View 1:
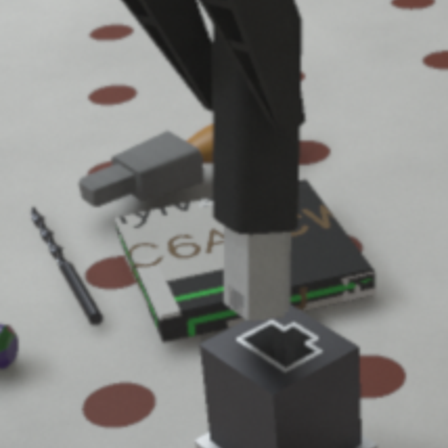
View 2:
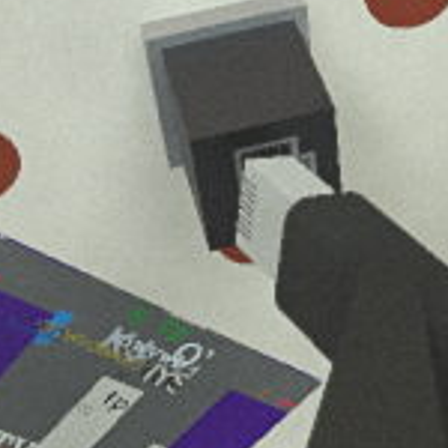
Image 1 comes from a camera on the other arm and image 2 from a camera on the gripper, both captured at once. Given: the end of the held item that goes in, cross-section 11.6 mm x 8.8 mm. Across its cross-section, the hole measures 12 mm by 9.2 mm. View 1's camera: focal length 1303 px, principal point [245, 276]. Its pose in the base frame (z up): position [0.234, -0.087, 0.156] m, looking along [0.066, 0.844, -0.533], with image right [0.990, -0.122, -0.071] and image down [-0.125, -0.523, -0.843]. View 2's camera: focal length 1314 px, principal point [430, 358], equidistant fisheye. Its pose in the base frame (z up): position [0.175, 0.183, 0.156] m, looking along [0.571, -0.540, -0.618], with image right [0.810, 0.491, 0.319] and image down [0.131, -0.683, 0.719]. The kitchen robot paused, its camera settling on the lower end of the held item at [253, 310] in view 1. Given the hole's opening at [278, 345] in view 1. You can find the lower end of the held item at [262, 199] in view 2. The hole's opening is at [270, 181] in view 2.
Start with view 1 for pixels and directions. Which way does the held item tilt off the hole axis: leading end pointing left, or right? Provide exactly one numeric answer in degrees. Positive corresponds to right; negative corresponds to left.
-5
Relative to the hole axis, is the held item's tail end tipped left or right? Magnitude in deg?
5° right
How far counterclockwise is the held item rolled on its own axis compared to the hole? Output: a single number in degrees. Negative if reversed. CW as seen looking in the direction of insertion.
-18
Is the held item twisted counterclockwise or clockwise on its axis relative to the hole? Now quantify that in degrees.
18° clockwise
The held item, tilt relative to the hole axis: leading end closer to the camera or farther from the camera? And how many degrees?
17° closer
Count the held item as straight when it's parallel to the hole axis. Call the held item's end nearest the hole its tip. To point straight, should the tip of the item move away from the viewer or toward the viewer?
away
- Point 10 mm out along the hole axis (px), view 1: [275, 296]
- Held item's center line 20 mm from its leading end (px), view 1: [255, 195]
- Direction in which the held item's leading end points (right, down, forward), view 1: [-0.01, 0.97, 0.26]
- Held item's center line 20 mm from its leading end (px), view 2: [339, 269]
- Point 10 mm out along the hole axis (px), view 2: [288, 230]
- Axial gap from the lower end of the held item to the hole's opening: 6.6 mm
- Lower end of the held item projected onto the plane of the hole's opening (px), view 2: [251, 166]
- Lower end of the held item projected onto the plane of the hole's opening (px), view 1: [256, 342]
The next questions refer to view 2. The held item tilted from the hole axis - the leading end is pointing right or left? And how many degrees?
16° left
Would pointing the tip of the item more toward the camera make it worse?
No
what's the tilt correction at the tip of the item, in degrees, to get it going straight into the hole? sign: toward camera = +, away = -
+9°
